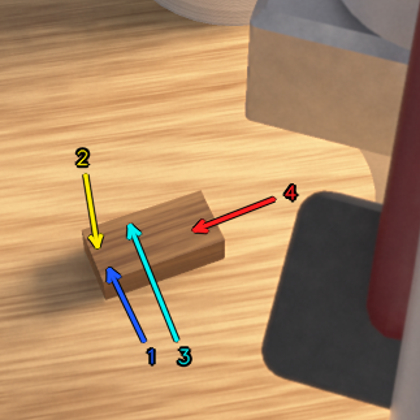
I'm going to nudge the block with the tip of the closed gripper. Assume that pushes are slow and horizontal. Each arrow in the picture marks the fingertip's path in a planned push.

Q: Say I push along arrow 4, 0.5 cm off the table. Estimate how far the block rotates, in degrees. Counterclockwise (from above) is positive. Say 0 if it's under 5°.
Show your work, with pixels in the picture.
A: The push goes from (273, 199) to (194, 229).
In the picture, it goes mostly left.
The center of mass is at (153, 244).
The push's line passes through the center of mass.
Pushing left, through the center of mass, slides it with almost no turn.
Answer: 0
